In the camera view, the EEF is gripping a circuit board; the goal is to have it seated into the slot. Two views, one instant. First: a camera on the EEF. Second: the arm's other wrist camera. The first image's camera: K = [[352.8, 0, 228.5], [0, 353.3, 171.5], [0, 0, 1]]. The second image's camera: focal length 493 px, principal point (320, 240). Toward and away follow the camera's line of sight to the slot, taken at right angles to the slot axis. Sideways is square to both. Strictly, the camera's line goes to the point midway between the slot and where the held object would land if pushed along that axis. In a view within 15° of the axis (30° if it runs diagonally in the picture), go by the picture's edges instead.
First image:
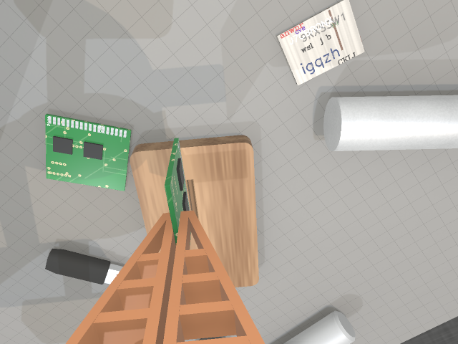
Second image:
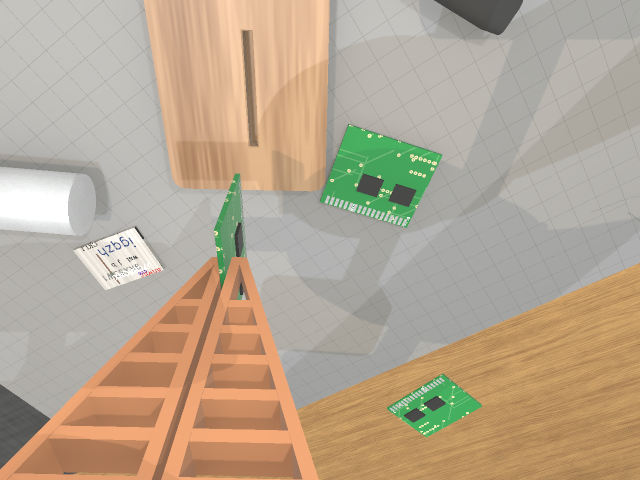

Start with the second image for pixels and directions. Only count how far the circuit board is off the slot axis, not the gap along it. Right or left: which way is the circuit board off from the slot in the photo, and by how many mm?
Right, 12 mm
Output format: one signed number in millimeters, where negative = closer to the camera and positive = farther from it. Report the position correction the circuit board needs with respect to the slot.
-34
